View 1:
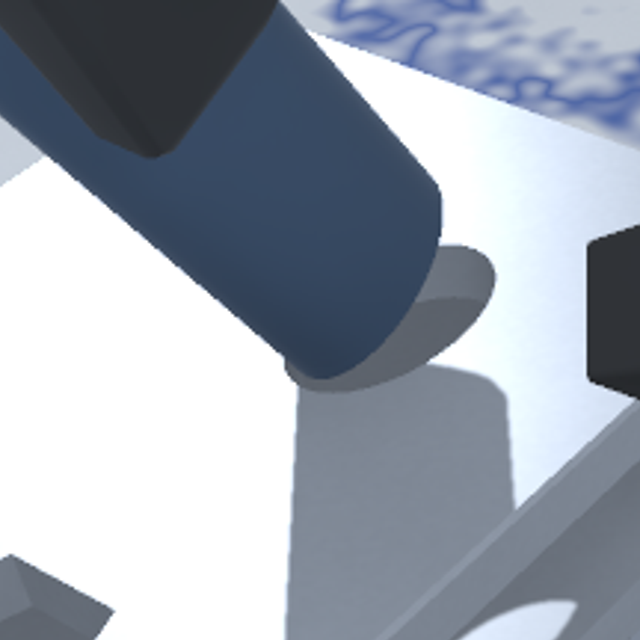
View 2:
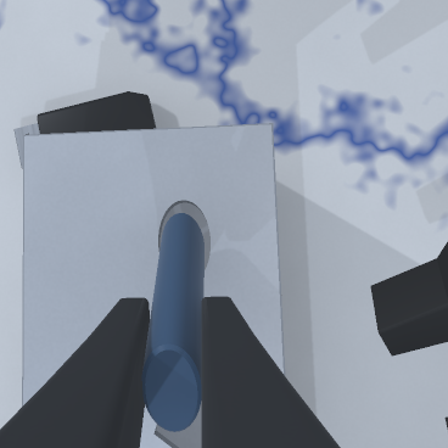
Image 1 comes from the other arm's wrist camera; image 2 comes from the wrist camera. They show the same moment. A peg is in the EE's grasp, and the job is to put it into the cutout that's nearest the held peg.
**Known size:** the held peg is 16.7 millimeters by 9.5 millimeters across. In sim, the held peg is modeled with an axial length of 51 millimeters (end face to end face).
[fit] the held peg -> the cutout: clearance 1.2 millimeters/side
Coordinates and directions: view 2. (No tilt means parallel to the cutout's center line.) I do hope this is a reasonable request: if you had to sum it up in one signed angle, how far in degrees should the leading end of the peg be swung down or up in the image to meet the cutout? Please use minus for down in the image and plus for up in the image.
-30°
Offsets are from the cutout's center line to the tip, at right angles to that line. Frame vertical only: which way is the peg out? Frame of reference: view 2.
Toward the bottom
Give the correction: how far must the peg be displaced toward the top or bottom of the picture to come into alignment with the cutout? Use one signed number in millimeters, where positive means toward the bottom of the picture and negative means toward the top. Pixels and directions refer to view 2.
-1 mm
